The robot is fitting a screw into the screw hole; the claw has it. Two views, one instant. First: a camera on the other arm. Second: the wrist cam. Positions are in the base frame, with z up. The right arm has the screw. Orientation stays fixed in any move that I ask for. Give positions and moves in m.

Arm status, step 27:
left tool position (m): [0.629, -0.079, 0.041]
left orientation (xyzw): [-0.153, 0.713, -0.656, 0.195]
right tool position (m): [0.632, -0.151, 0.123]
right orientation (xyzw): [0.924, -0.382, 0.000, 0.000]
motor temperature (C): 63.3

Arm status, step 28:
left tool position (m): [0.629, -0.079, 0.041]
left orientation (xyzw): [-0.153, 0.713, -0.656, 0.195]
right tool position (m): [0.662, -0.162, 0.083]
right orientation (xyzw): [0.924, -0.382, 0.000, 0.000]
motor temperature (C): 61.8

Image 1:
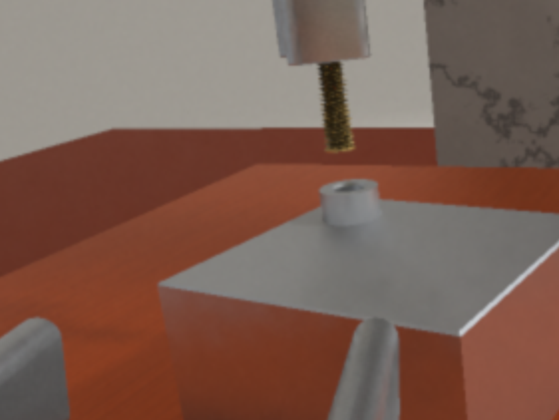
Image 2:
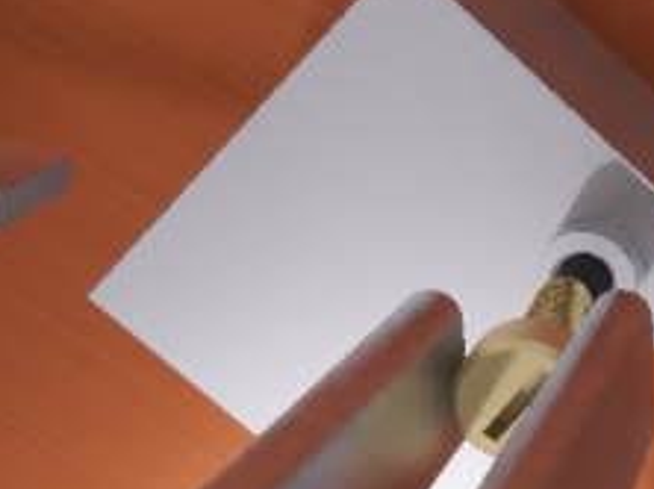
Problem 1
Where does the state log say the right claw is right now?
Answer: [0.662, -0.162, 0.083]

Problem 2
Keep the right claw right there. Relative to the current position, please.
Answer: [0.000, 0.000, 0.000]

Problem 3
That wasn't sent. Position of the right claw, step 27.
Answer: [0.632, -0.151, 0.123]
